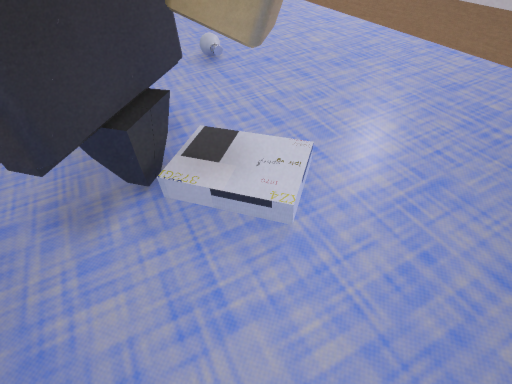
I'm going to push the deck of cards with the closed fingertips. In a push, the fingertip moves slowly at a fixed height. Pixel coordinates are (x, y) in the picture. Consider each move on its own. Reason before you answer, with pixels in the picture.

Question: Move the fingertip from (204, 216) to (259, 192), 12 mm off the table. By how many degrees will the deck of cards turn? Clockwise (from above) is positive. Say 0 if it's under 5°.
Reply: Center of mass: (240, 168)
Looking along the push, its line passes 30 mm right of the center of mass.
Pushing on the right turns it counterclockwise.
Answer: -21

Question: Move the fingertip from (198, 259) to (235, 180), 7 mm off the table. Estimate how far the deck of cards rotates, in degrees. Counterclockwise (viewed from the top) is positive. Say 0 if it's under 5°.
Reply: Center of mass: (240, 168)
Looking along the push, its line passes 1 mm left of the center of mass.
That leaves almost no lever to turn it.
Answer: 0

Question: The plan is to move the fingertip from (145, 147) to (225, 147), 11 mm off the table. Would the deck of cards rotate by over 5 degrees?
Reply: Center of mass: (240, 168)
Looking along the push, its line passes 22 mm left of the center of mass.
Pushing on the left turns it clockwise.
Answer: Yes

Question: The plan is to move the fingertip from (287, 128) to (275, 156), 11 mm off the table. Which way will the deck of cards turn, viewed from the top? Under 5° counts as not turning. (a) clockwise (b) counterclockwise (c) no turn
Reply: Center of mass: (240, 168)
Looking along the push, its line passes 20 mm left of the center of mass.
Pushing on the left turns it clockwise.
Answer: a

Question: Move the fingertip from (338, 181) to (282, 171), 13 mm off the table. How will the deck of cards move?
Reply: Center of mass: (240, 168)
The line of the push goes through the center of mass.
That leaves almost no lever to turn it.
Answer: It slides along with almost no turn.

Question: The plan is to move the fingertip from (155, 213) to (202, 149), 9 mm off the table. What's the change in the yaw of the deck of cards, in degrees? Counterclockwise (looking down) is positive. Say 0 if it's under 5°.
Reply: Center of mass: (240, 168)
Looking along the push, its line passes 34 mm left of the center of mass.
Pushing on the left turns it clockwise.
Answer: -46

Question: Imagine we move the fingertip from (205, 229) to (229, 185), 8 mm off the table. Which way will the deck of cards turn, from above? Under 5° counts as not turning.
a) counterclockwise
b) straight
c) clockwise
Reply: Center of mass: (240, 168)
Looking along the push, its line passes 1 mm left of the center of mass.
That leaves almost no lever to turn it.
Answer: b

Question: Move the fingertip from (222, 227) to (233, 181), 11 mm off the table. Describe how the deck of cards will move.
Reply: Center of mass: (240, 168)
Looking along the push, its line passes 2 mm left of the center of mass.
That leaves almost no lever to turn it.
Answer: It slides along with almost no turn.
